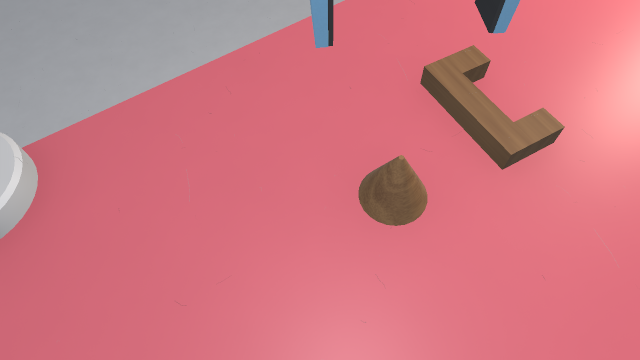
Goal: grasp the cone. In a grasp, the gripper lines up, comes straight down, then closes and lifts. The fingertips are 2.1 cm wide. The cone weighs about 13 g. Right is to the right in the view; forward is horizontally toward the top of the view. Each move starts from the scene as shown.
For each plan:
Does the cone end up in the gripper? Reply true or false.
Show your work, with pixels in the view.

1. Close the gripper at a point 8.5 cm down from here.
Open fingertips: [330, 148] and [440, 138]
Their height above the table: 3.1 cm
Way in: clear.
Between the pads: nothing. They close 0.1 cm to the side of it.
Answer: false

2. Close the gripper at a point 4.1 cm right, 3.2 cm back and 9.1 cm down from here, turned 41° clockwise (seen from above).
Open fingertips: [409, 165] and [516, 222]
Their height above the table: 2.5 cm
Way in: a finger hits the cone at [403, 158].
Answer: false
